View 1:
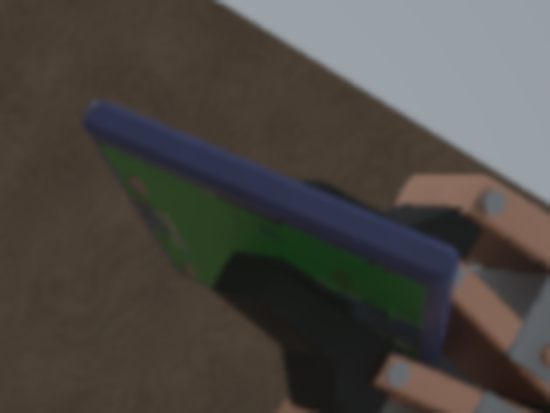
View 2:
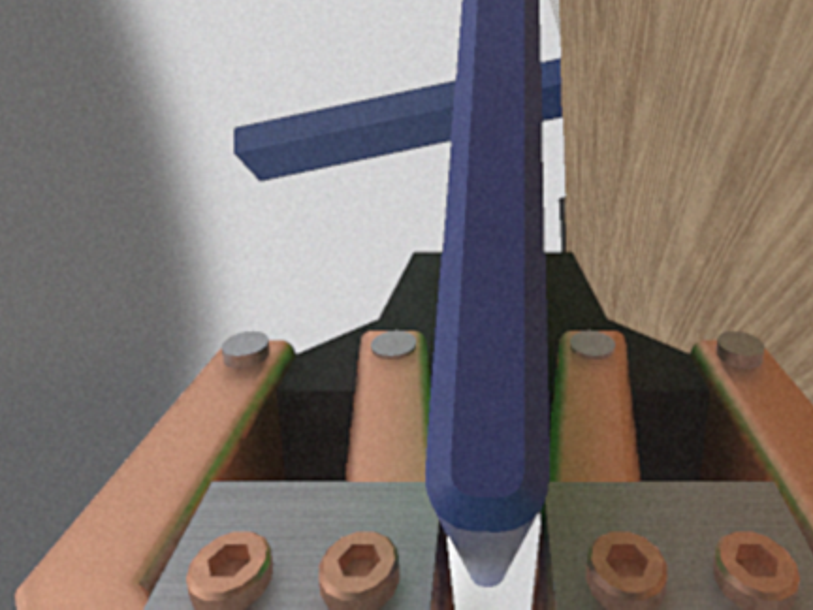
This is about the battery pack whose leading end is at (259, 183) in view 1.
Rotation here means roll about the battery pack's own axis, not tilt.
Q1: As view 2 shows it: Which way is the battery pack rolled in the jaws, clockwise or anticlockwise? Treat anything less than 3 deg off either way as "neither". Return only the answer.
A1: neither

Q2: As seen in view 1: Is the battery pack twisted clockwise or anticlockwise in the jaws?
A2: anticlockwise

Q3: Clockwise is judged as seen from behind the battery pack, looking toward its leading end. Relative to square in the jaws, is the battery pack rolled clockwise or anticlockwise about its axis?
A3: clockwise
